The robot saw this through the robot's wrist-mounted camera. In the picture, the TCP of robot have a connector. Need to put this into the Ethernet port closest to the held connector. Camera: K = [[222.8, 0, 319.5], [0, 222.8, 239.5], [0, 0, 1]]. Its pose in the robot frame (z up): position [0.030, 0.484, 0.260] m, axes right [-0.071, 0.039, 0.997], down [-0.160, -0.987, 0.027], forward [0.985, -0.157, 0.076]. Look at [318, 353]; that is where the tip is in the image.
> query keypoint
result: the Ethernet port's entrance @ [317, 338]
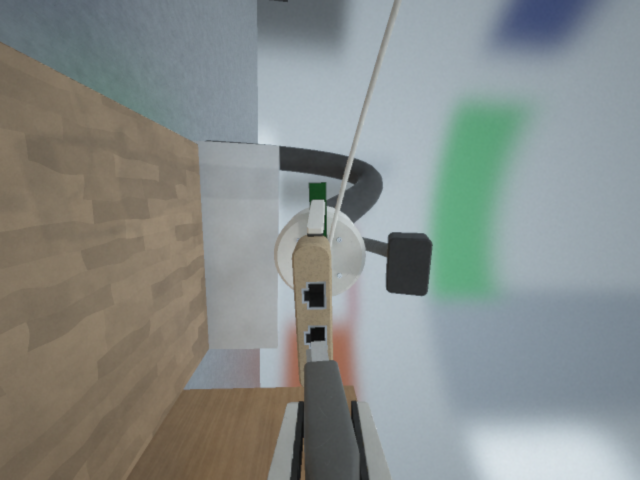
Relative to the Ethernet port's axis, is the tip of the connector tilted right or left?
left
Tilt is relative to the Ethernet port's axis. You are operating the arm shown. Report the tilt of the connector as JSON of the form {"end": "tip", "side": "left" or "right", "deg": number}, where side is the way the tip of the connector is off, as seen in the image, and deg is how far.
{"end": "tip", "side": "left", "deg": 4.8}
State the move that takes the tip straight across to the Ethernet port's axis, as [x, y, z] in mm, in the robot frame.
[-0.1, 1.1, -0.6]
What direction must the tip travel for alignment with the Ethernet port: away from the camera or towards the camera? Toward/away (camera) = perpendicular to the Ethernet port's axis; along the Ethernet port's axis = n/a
towards
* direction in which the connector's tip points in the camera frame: [-0.08, -0.10, 0.99]
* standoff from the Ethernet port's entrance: 9 mm
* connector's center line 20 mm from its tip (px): [322, 386]
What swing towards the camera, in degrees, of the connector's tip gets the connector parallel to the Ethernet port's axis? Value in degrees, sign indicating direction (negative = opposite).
9.1
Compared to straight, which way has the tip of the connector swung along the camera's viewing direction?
Away from the camera
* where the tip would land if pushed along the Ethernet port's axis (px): [318, 340]
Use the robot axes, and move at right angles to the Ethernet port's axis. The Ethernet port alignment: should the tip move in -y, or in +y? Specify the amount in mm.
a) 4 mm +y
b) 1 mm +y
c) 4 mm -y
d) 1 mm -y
b
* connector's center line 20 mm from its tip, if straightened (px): [317, 394]
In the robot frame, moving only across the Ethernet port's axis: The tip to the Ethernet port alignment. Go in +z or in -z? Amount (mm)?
1 mm -z
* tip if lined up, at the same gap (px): [317, 351]
